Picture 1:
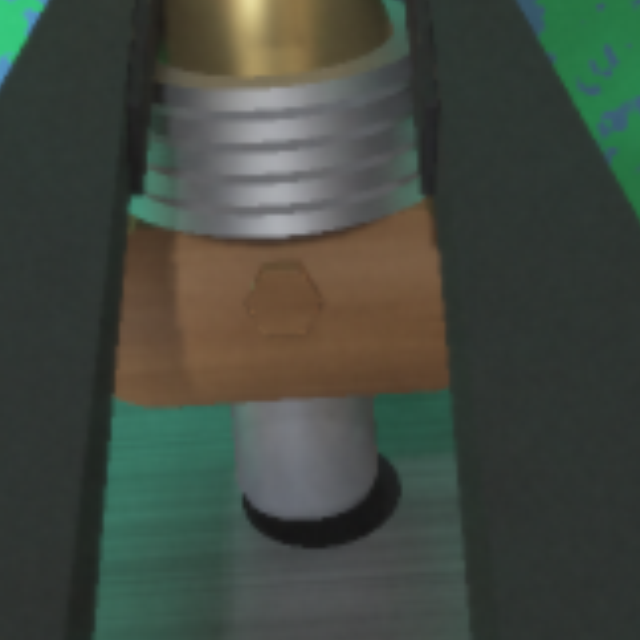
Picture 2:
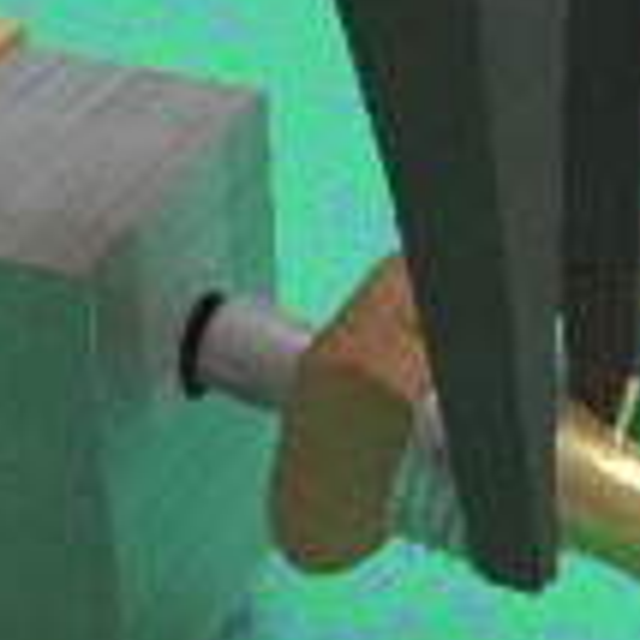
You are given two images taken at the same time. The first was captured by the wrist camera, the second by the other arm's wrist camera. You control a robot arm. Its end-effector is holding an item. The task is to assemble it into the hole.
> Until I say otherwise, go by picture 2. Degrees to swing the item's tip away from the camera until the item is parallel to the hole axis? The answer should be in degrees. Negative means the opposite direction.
7
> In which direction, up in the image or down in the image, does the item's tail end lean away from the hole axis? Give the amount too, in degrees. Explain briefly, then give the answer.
Tip at (217, 336)
30 mm back along its center line: (501, 455)
If it were straight, that would be at (510, 397)
The difference has a component of 59.4 px down in the image
At about 10.62 px/mm, that's 59.4 / 10.62 = 5.6 mm
Its tail end leans asin(5.6 / 30) = 11° that way, so its tip points up in the image
Final answer: 11° down
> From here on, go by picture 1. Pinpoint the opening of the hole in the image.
(321, 492)
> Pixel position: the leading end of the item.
(308, 488)
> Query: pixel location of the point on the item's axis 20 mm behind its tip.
(286, 216)
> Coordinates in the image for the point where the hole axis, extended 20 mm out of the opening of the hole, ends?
(295, 256)
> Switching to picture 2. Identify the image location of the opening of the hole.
(204, 345)
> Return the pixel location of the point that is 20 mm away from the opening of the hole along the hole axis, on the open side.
(397, 385)
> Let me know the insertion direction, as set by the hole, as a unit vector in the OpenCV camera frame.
[-0.96, -0.18, 0.21]
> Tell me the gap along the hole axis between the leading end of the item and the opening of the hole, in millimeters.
1.0
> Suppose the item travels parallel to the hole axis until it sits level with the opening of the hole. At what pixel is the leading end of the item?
(207, 334)
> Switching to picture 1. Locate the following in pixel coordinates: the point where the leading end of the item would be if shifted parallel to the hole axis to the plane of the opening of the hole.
(310, 500)
